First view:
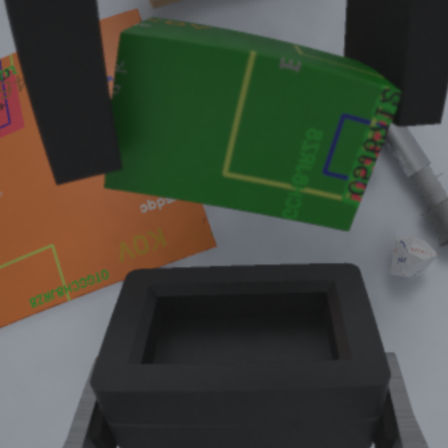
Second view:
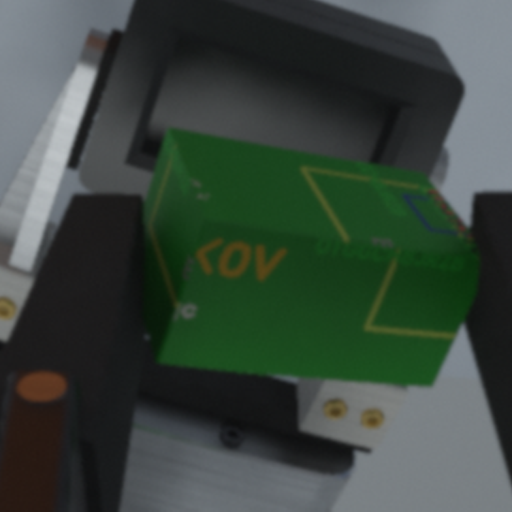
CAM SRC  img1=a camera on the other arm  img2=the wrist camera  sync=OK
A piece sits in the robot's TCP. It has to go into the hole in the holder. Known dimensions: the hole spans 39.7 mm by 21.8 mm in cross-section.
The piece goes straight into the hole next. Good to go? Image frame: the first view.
Not yet. Swing the piece's rear end 14° left and 2° farther from the camera, pivoting on its leading end. Then push it straight in.

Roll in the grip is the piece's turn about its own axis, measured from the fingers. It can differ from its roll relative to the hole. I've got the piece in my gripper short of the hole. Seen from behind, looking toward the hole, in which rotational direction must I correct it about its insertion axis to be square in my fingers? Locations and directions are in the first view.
Counter-clockwise

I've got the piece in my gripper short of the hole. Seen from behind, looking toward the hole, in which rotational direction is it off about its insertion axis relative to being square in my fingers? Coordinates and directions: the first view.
Clockwise
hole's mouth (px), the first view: (239, 318)
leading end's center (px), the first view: (230, 180)
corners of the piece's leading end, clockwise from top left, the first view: (132, 140), (328, 177), (348, 233), (103, 189)
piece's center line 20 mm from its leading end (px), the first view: (257, 68)
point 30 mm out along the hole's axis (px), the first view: (230, 187)
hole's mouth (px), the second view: (270, 135)
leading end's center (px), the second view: (277, 215)
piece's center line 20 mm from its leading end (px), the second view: (320, 294)
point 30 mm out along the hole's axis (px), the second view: (277, 211)
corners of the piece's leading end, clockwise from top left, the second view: (167, 125), (422, 171), (373, 292), (125, 258)
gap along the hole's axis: 31.3 mm
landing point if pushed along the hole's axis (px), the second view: (270, 135)
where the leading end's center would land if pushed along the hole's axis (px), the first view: (239, 318)

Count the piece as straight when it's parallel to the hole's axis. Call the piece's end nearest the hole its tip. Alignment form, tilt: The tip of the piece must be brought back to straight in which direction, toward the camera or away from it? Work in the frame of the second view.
The tip must be brought back 7° away from the camera.

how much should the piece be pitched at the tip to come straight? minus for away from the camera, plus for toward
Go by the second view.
-7°
